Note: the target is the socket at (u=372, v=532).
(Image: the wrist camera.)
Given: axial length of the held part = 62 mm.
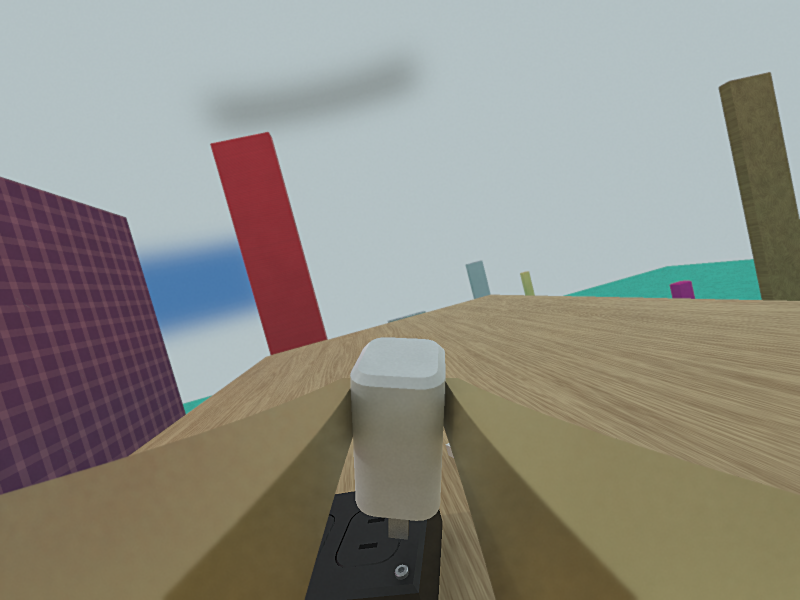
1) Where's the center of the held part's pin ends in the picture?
(400, 520)

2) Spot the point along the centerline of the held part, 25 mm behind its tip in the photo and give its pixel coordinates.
(400, 459)

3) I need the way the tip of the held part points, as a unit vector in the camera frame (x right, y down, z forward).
[0.00, 0.96, 0.28]

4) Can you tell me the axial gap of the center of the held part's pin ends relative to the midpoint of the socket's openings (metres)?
0.0084

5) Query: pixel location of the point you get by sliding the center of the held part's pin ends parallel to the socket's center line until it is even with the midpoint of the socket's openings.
(406, 542)

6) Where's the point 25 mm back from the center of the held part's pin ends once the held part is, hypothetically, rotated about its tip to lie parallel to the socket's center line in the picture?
(382, 451)

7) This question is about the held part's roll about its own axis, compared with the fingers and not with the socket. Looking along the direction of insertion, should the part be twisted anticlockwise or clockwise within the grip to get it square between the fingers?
anticlockwise

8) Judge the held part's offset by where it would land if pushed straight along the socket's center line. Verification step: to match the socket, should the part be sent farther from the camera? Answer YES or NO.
YES

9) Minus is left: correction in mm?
-10.7 mm

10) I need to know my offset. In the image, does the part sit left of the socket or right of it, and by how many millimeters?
Right of it, 10.7 mm

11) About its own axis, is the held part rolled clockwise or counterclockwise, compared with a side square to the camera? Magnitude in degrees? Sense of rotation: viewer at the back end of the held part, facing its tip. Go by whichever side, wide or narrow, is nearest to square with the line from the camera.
7 degrees clockwise

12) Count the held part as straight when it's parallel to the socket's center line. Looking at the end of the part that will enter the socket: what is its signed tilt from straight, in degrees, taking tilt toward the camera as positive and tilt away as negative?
-16°
